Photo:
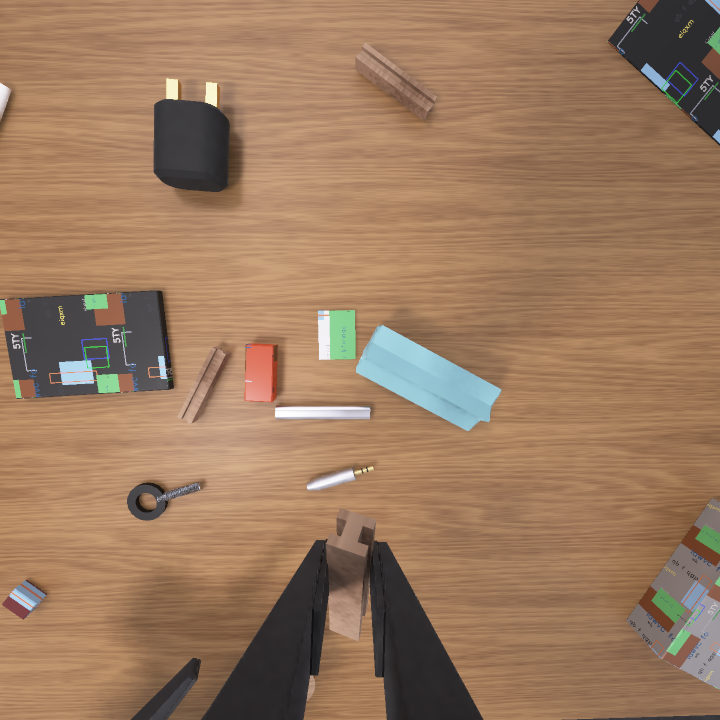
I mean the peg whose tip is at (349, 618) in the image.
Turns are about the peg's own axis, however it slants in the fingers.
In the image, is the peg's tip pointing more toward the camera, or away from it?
away
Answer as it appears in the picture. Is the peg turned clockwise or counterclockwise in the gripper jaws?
clockwise
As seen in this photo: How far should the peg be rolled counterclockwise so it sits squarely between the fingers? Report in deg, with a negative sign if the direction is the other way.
17
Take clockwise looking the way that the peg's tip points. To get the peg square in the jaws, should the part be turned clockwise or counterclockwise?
counterclockwise
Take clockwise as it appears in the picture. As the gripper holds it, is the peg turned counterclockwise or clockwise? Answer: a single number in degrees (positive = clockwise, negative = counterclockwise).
17
